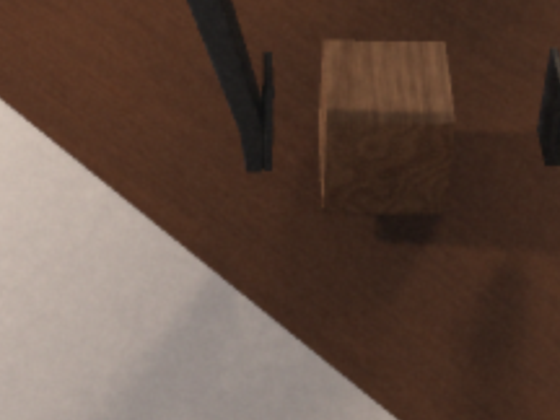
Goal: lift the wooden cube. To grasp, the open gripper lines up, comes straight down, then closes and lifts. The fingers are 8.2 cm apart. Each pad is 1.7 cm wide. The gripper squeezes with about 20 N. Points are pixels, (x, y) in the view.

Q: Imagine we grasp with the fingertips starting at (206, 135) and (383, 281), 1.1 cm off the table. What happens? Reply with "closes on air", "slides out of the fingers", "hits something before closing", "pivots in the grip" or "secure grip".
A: closes on air
